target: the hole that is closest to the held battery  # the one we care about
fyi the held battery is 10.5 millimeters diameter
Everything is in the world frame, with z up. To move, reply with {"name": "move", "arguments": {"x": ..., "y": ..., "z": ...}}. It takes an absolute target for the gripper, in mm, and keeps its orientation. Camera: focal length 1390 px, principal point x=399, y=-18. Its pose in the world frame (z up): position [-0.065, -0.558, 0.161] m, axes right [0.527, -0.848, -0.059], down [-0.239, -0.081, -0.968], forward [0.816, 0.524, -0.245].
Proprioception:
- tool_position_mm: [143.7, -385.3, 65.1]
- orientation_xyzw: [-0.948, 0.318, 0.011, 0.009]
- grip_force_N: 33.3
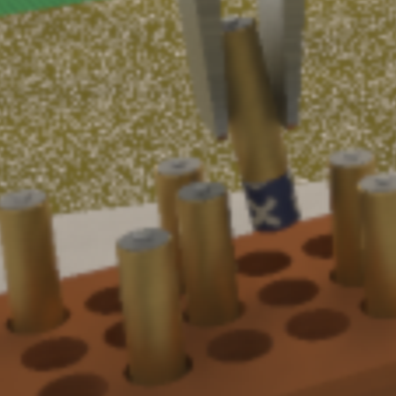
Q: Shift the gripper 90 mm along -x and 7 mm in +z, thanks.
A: {"name": "move", "arguments": {"x": 53.7, "y": -385.3, "z": 72.1}}
